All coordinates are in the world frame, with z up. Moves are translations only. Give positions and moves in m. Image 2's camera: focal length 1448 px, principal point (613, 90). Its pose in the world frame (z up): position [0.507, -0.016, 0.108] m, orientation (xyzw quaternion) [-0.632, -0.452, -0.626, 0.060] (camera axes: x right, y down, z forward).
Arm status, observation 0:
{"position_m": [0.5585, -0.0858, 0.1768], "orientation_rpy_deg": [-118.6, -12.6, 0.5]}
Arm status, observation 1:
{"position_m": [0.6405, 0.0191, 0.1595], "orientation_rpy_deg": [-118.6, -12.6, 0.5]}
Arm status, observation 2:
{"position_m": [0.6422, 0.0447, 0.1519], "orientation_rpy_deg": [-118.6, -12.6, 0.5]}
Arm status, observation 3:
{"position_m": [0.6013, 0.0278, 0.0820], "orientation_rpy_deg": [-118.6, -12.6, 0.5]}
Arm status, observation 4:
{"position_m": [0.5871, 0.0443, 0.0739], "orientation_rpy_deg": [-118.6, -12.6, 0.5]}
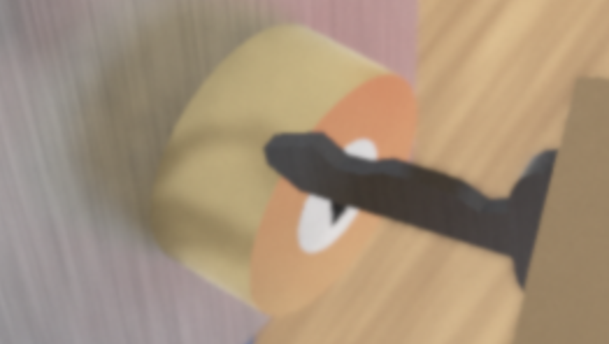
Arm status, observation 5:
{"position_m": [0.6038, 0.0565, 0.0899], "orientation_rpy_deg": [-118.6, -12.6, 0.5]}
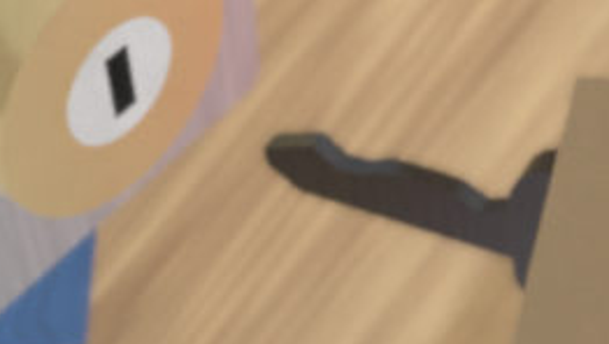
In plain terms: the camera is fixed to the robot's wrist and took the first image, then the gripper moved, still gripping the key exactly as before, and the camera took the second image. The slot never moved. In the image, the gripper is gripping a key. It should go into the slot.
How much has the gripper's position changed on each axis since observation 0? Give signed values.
[0.0453, 0.1423, -0.0869]
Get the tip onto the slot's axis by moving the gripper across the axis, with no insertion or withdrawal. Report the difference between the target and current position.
[-0.0014, -0.0024, -0.0001]
